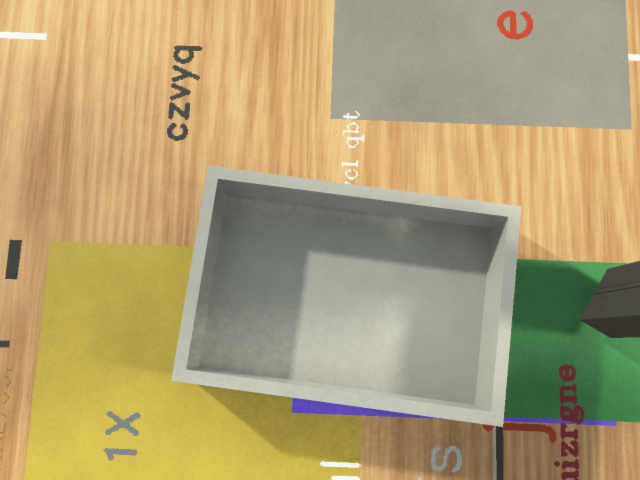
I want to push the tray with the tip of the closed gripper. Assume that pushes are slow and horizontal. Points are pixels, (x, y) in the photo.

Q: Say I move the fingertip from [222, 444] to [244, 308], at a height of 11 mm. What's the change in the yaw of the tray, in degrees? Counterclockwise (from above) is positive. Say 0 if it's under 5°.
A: -27
